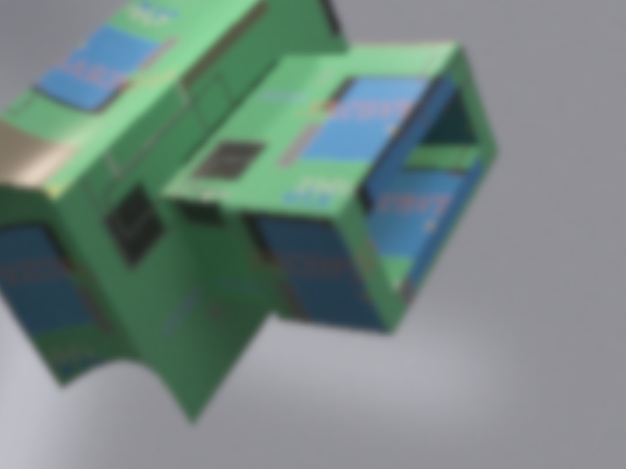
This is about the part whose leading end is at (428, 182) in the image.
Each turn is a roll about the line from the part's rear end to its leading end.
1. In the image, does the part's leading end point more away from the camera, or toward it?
toward
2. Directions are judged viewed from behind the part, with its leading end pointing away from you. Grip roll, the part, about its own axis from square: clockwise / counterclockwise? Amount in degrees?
clockwise, 25°
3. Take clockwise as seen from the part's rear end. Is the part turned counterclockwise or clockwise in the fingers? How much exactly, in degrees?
clockwise, 25°
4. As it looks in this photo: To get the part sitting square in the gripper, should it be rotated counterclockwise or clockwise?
clockwise
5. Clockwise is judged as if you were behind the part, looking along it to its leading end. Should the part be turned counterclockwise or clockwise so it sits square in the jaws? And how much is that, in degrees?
counterclockwise, 25°
